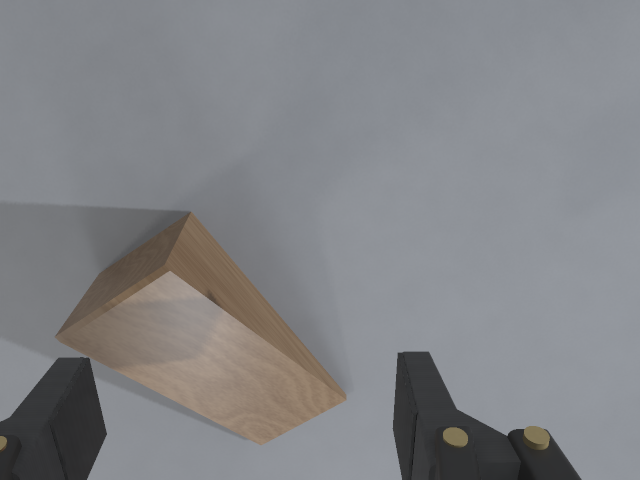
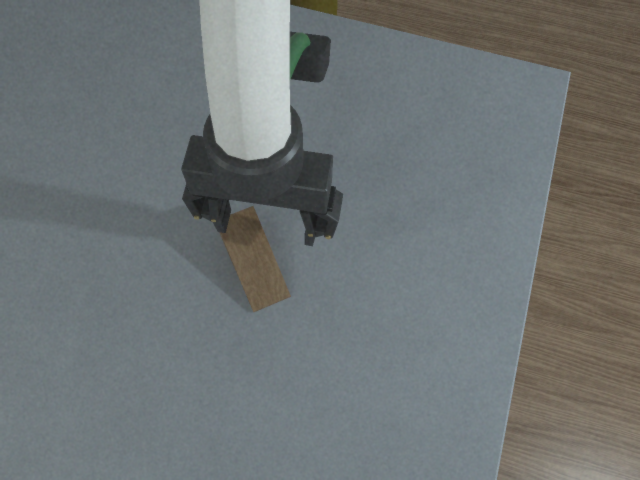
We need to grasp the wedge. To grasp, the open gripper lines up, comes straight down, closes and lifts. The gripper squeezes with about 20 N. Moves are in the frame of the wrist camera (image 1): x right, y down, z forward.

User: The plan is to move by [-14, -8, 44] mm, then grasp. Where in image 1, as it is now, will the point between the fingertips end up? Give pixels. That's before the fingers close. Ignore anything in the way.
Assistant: [220, 330]

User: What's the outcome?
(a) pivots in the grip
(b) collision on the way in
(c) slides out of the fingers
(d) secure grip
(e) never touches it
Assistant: d
